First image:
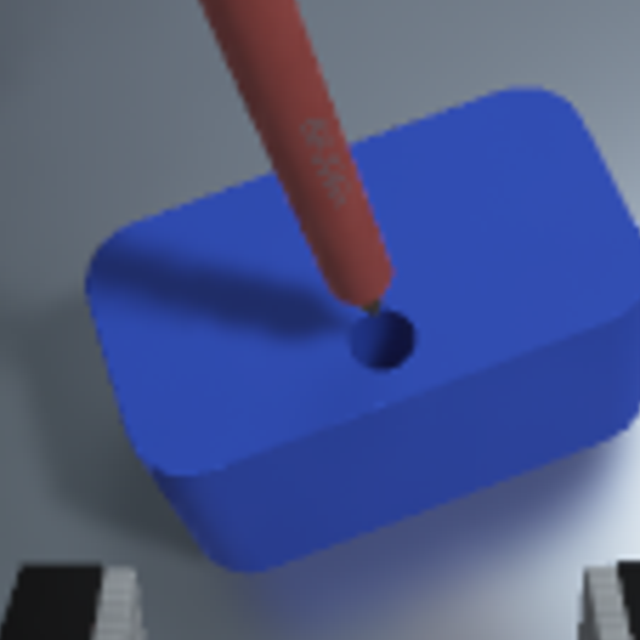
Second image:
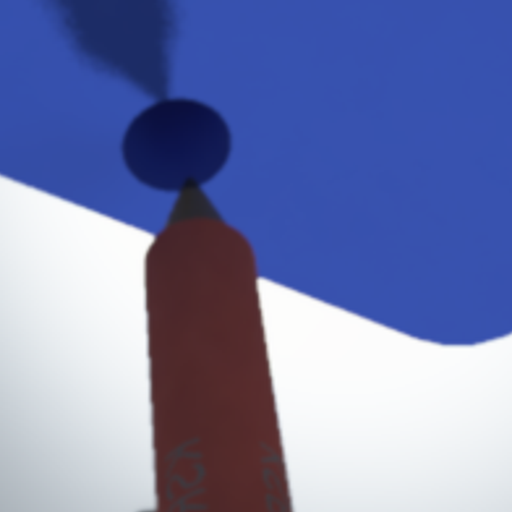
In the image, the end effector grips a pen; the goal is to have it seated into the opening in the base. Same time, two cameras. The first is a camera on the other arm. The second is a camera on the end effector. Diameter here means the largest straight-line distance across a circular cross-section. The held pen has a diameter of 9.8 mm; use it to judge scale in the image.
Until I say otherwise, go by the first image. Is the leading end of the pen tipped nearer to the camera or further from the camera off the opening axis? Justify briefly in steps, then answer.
Leading end at [375, 314]
50 mm back along its center line: [305, 144]
If it were straight, that would be at [324, 127]
The difference has a component of 10.4 px nearer to the camera
At about 6.6 px/mm, that's 10.4 / 6.6 = 1.6 mm
Its back end leans asin(1.6 / 50) = 2° that way, so its leading end points further from the camera
So: Further
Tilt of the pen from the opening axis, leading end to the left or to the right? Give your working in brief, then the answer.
Leading end at [375, 314]
50 mm back along its center line: [305, 144]
If it were straight, that would be at [324, 127]
The difference has a component of 22.8 px to the left
At about 8.07 px/mm, that's 22.8 / 8.07 = 2.8 mm
Its back end leans asin(2.8 / 50) = 3° that way, so its leading end points to the right
So: Right
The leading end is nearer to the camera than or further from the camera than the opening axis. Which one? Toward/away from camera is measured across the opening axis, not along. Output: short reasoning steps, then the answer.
The first image: leading end at [375, 314], opening at [382, 340]
The second image: leading end at [190, 181], opening at [176, 145]
Let g be the gap along the axis, d the offset away from the first image's camera, and s the offset to the right in the first image
s ≈ 0.0 mm
In the first image it looks 4.0 mm out along the axis: 0.46 g + 0.89 d = 4.0
In the second image it looks 3.5 mm out along the axis: 0.53 g - 0.6 d + 0.59 s = 3.5
Solving: g = 7.4 mm, d = 0.7 mm
So: Further
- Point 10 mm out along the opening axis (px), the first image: [374, 310]
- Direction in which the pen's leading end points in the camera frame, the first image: [0.09, 0.48, 0.88]
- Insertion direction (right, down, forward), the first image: [0.04, 0.52, 0.85]
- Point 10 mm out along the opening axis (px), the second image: [189, 203]
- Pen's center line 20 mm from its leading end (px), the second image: [203, 310]
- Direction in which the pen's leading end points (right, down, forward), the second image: [0.05, -0.48, 0.87]
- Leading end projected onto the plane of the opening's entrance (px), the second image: [180, 140]
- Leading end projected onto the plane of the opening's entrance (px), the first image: [381, 335]
